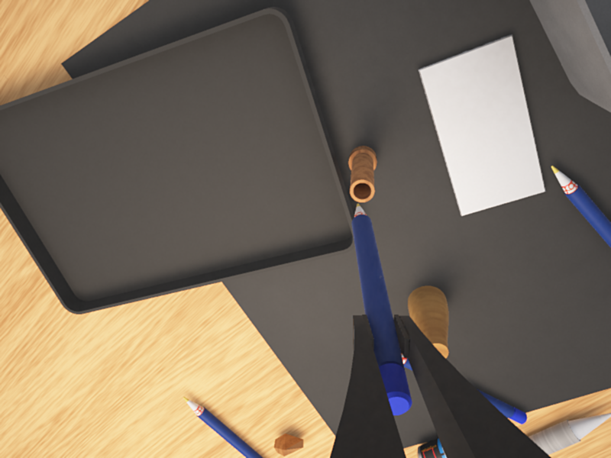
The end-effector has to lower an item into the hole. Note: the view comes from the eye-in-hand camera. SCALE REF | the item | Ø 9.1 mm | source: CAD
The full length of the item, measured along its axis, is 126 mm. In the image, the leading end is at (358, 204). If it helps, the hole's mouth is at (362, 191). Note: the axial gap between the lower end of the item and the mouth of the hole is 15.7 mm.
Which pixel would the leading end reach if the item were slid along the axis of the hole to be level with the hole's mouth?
(358, 192)
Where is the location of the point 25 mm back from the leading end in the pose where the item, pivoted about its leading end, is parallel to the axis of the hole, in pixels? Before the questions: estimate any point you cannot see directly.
(357, 227)
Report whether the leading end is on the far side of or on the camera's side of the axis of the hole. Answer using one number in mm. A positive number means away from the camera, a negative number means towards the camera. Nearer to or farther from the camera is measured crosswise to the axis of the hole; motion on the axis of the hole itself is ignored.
0
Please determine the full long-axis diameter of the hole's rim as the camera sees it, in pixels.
18
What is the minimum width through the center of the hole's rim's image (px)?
17
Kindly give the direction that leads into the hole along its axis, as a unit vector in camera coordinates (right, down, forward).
[0.11, -0.45, 0.89]
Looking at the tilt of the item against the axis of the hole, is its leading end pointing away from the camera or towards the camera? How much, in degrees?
2° towards
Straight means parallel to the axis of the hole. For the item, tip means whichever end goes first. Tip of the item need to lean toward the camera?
No
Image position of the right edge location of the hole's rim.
(371, 191)
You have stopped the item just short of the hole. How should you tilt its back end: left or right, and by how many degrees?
Left, 5°
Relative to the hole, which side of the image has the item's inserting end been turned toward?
Left
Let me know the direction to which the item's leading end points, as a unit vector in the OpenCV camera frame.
[0.01, -0.48, 0.88]
